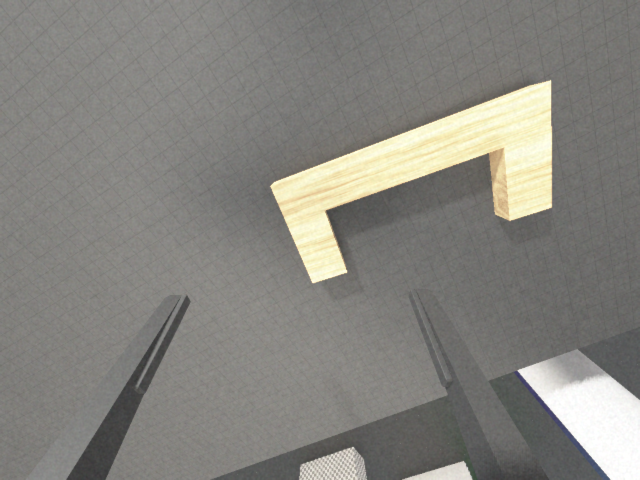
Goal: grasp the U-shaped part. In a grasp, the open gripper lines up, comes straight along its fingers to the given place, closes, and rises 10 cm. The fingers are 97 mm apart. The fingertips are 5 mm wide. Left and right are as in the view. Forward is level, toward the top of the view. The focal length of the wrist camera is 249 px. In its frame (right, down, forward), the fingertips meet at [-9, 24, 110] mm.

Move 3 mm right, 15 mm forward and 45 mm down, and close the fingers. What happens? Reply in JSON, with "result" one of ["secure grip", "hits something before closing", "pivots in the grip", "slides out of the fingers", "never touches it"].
{"result": "never touches it"}

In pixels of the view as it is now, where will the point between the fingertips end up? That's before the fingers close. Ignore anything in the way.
[308, 229]

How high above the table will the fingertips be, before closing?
19 mm
